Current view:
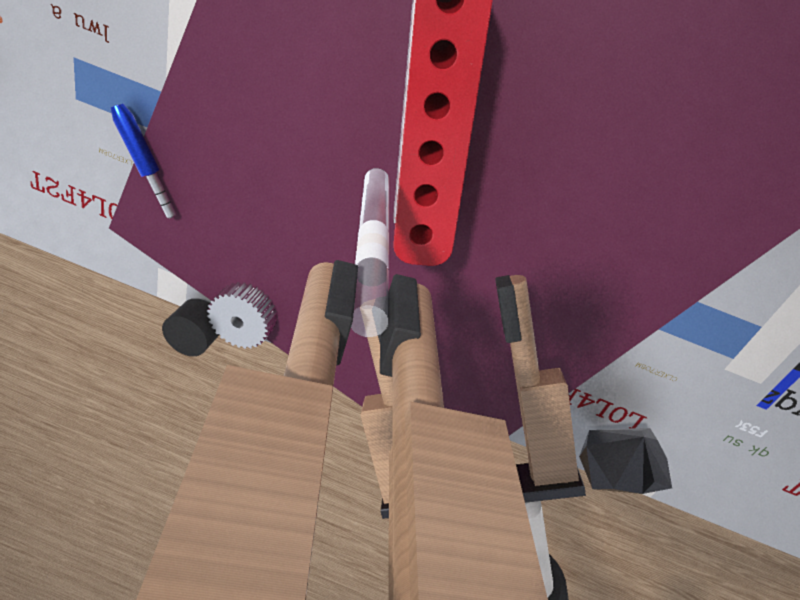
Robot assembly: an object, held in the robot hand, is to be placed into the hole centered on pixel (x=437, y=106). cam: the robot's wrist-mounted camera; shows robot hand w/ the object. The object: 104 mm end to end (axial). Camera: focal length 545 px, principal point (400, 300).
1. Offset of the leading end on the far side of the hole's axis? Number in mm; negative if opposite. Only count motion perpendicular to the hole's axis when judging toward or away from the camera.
27.2
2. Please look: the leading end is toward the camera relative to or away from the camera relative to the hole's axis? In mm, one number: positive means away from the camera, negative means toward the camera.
27.2
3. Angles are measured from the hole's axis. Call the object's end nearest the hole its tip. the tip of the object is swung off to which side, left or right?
left
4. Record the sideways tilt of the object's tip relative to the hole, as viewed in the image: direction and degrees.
Left, 2°
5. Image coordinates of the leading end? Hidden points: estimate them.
(376, 179)
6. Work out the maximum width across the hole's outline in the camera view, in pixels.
27 px
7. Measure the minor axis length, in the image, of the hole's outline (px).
26 px
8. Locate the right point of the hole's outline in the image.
(450, 107)
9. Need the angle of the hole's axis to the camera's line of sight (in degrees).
14°
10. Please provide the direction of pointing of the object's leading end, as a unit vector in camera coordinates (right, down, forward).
[-0.01, -0.55, 0.84]
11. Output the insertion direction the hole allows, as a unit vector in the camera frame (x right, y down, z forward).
[0.03, -0.55, 0.84]
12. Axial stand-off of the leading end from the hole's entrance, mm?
Can't tell exactly from nearly end-on: about 2 to 28 mm. A side view would settle it.
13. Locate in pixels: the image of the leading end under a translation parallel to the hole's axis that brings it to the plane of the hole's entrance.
(379, 165)
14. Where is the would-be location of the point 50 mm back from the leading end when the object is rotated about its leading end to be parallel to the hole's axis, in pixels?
(367, 231)
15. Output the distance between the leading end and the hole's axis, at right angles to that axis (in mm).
36.1 mm
